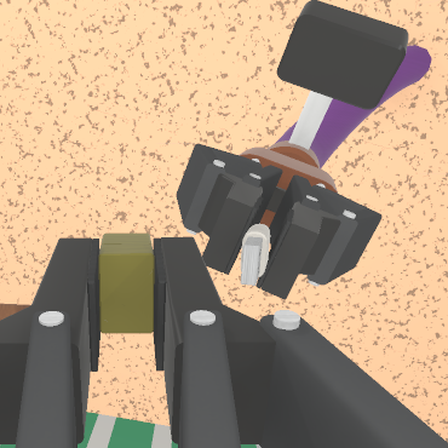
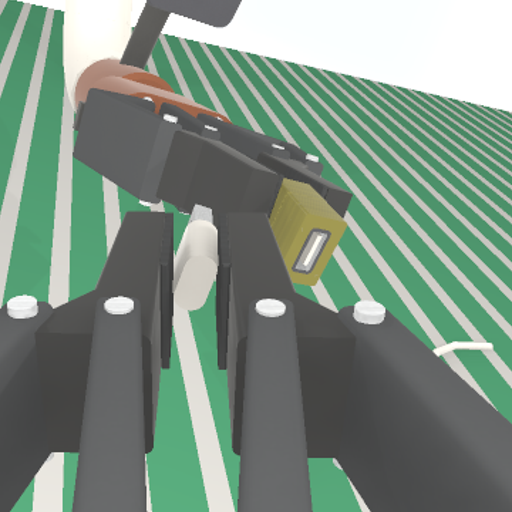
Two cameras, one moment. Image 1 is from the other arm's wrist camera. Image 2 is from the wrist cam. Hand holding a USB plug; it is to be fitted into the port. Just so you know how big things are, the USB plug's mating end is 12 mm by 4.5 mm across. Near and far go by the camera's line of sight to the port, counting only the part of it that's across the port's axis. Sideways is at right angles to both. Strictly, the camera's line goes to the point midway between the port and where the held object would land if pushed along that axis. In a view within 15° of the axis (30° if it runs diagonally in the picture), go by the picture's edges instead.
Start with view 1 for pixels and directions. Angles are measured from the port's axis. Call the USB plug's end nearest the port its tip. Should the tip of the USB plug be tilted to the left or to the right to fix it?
The tip should be tilted to the right.
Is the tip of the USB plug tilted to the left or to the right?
The tip is tilted to the left.
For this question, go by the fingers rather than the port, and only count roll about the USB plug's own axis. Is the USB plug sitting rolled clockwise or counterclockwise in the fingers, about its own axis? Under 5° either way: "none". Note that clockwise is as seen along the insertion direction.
Clockwise
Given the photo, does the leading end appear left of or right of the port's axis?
Right
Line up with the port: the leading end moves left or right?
Left
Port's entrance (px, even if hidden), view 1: x=126, y=268
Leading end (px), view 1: x=249, y=265
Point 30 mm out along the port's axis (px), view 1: x=126, y=245
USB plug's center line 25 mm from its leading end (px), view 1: x=257, y=246
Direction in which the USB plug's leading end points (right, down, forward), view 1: [-0.32, 0.29, -0.90]
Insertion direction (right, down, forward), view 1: [-0.02, 0.30, -0.95]
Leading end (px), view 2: x=195, y=227
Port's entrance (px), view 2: x=311, y=251
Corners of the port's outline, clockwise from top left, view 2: x=313, y=231, x=327, y=234, x=308, y=271, x=294, y=268
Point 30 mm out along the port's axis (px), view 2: x=363, y=316
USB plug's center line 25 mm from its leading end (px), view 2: x=195, y=273
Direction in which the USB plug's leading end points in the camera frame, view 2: [0.03, -0.46, 0.89]
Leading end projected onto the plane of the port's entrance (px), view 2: x=195, y=225
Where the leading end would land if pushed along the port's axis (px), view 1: x=250, y=266
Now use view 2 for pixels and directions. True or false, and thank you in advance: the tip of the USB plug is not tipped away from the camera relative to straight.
False
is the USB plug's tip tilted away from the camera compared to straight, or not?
yes
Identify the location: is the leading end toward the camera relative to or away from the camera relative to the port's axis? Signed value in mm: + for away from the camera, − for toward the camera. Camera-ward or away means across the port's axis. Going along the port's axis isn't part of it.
-29.3
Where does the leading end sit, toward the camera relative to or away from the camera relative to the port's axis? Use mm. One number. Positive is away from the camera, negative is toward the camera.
-29.3
